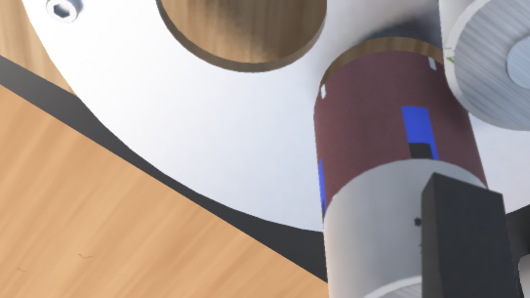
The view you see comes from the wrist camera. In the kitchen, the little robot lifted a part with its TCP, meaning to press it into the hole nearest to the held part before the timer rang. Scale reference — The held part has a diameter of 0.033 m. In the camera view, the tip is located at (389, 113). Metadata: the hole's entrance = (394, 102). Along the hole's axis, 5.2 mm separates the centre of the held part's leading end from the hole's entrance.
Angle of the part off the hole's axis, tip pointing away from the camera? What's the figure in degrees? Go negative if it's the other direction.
-1
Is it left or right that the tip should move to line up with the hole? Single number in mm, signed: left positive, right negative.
-1.2
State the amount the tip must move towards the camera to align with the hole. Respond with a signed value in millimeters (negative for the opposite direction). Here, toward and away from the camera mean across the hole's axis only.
-1.1
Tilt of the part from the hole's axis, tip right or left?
Left
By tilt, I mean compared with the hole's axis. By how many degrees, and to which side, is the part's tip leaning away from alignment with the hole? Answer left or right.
6 degrees, left
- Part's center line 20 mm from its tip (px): (400, 175)
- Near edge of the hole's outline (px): (393, 36)
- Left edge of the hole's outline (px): (318, 103)
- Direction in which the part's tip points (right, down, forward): [-0.15, -0.74, 0.66]
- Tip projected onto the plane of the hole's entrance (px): (389, 98)
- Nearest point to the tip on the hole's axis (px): (395, 117)
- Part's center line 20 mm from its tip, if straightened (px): (390, 174)
